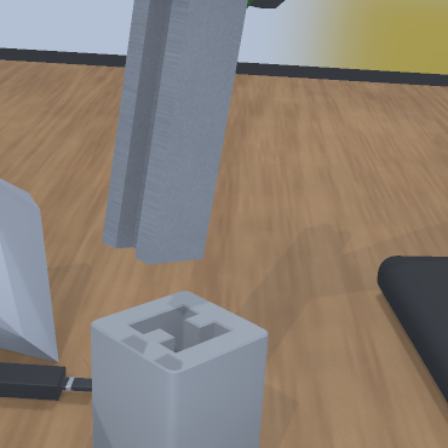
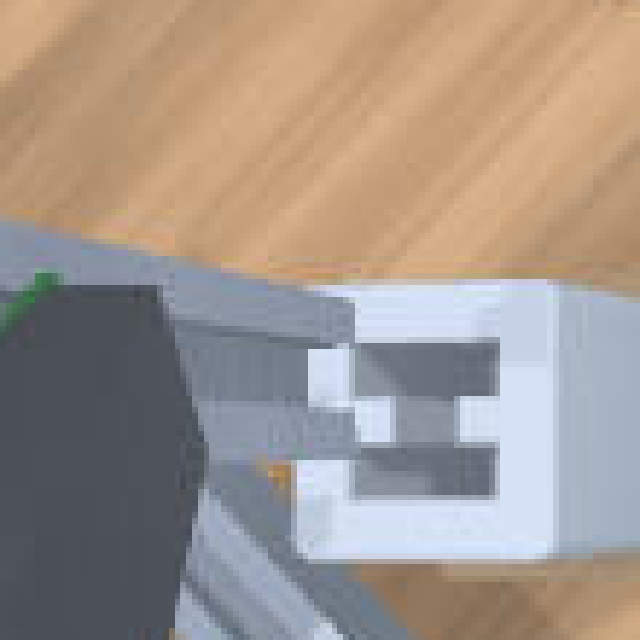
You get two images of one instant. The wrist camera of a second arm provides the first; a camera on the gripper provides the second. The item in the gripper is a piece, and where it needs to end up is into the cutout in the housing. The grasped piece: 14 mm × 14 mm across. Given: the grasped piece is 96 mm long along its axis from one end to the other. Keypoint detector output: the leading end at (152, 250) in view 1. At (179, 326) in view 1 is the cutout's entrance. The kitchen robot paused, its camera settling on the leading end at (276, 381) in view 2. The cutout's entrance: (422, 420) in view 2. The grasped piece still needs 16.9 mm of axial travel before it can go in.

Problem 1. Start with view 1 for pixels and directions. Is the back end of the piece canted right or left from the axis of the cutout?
right
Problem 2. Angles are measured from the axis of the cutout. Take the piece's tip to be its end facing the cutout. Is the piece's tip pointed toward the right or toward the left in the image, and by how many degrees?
Toward the left, 7°
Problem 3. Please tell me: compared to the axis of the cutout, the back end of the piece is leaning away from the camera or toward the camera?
away
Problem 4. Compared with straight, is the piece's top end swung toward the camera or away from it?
The top end is swung away from the camera.
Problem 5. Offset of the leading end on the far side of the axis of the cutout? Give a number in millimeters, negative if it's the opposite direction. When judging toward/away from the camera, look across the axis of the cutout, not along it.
-0.9
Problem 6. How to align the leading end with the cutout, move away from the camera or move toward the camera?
away
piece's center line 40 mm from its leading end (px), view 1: (185, 37)
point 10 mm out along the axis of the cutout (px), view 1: (181, 281)
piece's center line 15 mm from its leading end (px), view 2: (201, 373)
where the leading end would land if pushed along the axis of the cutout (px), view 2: (374, 389)
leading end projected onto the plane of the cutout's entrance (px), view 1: (151, 328)
